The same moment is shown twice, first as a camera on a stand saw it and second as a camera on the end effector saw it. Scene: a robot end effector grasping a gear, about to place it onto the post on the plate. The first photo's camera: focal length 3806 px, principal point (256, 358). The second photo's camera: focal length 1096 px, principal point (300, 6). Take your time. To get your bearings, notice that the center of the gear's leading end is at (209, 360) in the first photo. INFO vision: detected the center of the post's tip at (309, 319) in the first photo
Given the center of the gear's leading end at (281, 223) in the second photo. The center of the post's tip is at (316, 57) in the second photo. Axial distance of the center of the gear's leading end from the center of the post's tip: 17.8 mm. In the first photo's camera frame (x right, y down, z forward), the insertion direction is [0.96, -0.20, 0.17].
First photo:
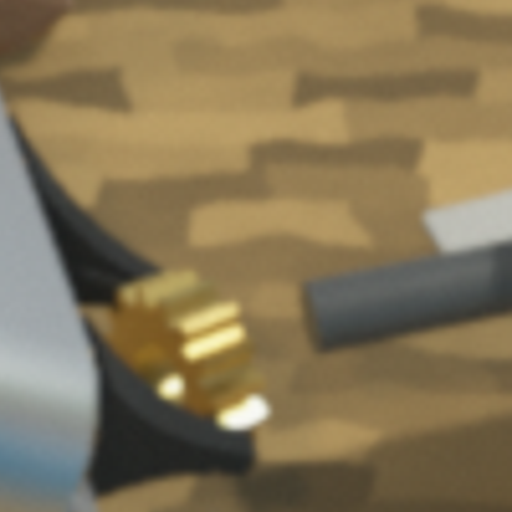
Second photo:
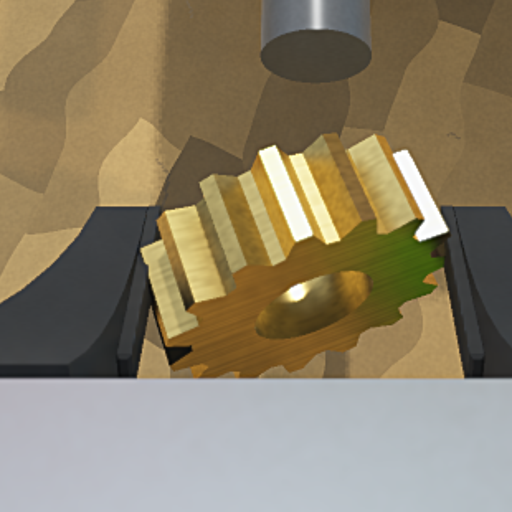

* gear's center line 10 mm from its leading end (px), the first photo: (163, 378)
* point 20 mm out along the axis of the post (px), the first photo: (200, 341)
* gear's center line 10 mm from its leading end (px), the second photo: (310, 296)
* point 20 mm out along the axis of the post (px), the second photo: (317, 213)
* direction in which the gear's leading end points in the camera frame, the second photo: [-0.35, -0.72, 0.59]
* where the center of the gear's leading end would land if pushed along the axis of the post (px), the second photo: (282, 90)
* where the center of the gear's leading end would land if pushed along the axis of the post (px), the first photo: (304, 340)

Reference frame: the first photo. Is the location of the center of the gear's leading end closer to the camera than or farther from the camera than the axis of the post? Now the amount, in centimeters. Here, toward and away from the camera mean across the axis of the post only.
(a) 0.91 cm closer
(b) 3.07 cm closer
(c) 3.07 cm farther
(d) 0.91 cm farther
d

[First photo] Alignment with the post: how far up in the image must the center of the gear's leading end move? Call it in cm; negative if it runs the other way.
0.36

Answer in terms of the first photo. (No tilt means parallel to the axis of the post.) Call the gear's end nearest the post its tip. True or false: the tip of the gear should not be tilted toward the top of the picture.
True

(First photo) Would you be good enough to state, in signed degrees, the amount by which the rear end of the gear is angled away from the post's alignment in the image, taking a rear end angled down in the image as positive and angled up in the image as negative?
+9°

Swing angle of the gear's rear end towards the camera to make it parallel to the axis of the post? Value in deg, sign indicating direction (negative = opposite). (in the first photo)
-20

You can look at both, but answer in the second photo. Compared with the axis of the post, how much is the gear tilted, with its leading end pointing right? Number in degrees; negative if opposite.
-21
